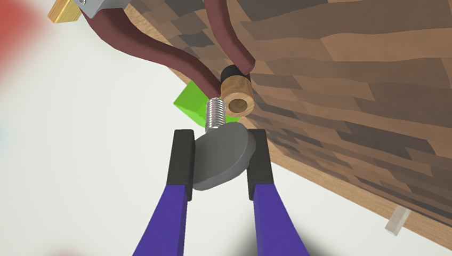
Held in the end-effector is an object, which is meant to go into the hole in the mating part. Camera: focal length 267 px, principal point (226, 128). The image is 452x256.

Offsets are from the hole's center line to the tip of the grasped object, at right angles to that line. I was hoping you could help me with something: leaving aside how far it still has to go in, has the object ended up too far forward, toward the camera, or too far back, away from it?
forward

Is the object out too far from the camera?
No

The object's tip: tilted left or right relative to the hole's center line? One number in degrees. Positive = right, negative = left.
0.8
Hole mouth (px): (237, 106)
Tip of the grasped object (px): (216, 104)
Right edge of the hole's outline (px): (247, 105)
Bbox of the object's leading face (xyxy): [206, 97, 225, 111]
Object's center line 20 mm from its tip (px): (215, 133)
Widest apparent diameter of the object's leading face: 19 px
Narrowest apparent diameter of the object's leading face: 14 px
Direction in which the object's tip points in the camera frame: [-0.02, -0.73, 0.69]
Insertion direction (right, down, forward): [-0.03, -0.73, 0.68]
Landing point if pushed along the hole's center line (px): (215, 96)
